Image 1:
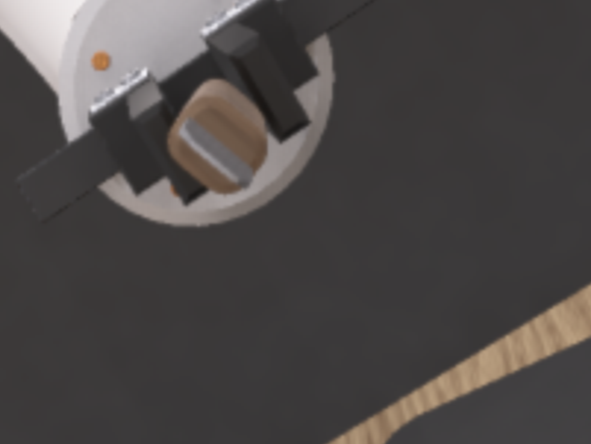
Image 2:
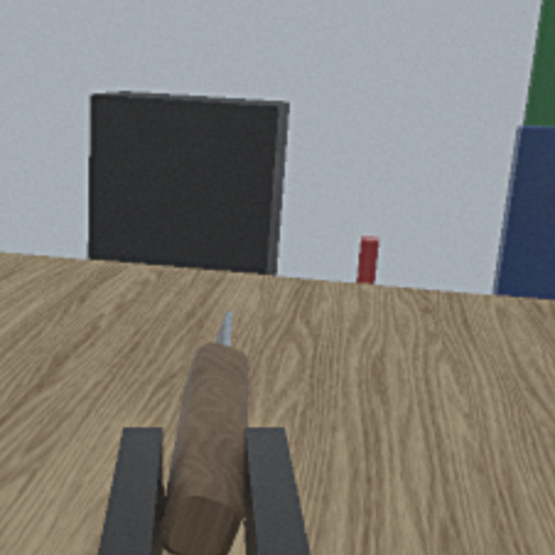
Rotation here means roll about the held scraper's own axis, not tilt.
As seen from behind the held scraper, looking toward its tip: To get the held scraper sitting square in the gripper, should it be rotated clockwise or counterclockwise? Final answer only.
Counterclockwise
